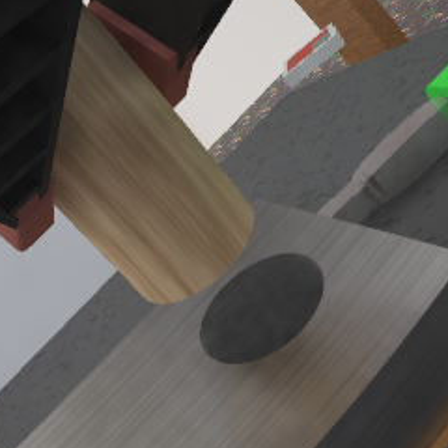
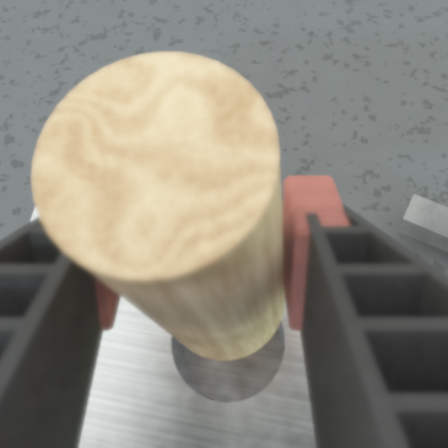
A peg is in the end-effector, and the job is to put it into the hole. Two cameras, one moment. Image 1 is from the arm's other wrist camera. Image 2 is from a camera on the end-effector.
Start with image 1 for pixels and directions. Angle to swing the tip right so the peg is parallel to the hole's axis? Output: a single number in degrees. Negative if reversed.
-2

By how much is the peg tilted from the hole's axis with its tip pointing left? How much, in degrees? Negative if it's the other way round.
-2

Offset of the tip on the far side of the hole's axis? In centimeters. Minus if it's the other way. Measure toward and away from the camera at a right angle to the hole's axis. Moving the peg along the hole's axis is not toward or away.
0.58

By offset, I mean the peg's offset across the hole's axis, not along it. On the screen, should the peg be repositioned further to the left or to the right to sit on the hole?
It should be repositioned further to the right.

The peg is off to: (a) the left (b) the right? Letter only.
a

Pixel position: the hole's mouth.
(260, 306)

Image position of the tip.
(194, 248)

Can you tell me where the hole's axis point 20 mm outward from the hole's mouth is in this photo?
(192, 219)

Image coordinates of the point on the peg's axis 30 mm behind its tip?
(72, 110)

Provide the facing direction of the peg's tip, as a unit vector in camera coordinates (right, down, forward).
[0.64, 0.66, 0.39]

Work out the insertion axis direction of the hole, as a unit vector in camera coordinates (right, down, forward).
[0.61, 0.68, 0.40]

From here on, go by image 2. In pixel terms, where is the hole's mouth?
(227, 340)

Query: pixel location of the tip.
(224, 297)

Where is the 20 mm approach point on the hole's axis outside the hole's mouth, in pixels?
(219, 326)

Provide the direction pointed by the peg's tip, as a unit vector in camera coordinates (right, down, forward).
[0.11, 0.43, 0.89]

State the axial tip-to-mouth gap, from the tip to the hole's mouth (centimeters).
1.26 cm

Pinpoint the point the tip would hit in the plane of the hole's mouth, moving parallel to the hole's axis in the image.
(229, 308)

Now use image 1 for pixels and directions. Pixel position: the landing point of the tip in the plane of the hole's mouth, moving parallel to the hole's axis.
(235, 299)

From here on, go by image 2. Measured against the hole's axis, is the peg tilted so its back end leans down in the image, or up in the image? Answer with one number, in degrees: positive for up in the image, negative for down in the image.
1
